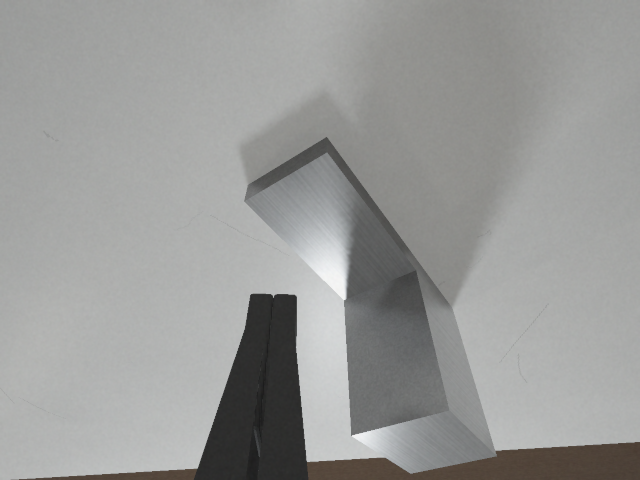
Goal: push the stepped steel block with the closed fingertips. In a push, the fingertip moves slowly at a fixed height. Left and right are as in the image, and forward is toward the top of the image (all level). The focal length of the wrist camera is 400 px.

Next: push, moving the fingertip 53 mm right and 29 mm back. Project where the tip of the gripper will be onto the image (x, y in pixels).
(437, 363)

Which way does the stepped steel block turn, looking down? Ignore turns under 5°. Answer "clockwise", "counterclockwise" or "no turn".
clockwise
